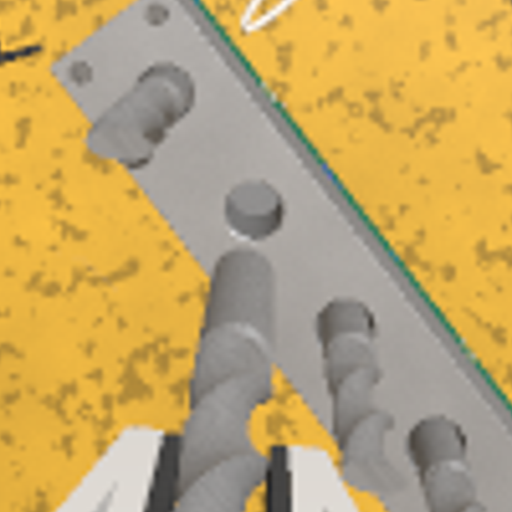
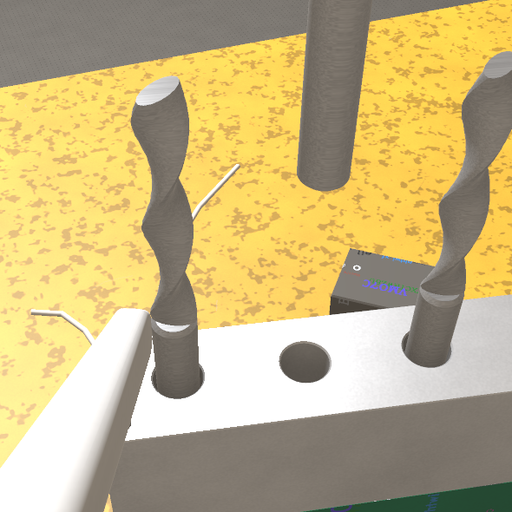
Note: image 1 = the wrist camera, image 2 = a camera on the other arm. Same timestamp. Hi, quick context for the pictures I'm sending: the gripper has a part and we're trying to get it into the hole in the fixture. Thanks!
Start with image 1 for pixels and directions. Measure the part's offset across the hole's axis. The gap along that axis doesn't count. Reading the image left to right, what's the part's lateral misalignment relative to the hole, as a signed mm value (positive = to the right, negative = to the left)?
-1.0 mm
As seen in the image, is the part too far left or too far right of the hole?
Too far left
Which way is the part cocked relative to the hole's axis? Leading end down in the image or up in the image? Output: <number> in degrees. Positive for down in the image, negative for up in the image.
0
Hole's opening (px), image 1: (254, 211)
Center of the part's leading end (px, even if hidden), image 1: (243, 277)
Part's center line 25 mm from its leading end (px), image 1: (239, 312)
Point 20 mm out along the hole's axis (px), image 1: (253, 227)
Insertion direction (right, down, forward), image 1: [0.04, 0.00, 1.00]
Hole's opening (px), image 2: (305, 361)
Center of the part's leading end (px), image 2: (322, 177)
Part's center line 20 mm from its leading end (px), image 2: (330, 100)
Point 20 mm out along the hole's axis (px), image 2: (310, 313)
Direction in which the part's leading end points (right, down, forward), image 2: [-0.03, 0.67, 0.74]
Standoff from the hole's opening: 66.4 mm
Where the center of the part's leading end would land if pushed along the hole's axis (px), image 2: (304, 364)
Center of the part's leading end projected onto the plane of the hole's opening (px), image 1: (250, 212)
